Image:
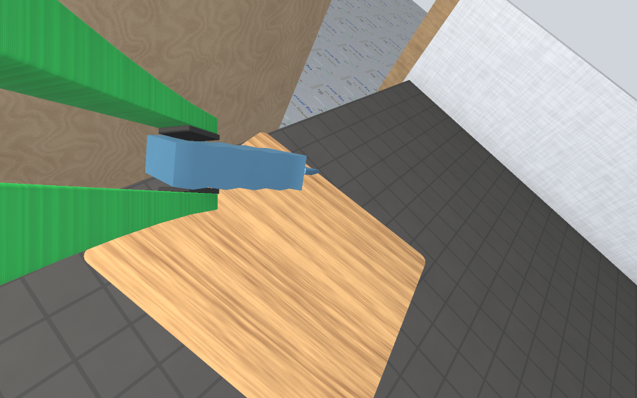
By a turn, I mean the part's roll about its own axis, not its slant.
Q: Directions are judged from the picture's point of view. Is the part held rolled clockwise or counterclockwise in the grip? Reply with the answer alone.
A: clockwise
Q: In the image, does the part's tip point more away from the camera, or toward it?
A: away
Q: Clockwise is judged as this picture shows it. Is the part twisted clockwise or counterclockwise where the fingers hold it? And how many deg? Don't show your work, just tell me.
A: clockwise, 13.4 deg
